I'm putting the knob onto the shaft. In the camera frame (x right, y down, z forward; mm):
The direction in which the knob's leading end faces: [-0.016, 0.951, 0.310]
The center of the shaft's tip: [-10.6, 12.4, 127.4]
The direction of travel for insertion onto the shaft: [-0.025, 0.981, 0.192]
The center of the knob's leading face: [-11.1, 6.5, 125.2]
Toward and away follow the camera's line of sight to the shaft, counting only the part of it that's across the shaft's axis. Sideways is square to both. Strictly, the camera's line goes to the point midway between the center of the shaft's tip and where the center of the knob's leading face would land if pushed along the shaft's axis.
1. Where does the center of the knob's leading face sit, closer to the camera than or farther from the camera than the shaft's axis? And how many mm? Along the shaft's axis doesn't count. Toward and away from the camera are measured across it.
1.0 mm closer

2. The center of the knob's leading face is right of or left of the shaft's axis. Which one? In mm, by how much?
0.7 mm left

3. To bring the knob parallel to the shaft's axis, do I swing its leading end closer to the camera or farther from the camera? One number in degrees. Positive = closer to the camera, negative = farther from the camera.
6.9

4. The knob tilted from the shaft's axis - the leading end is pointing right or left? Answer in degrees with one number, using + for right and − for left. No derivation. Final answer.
1.0
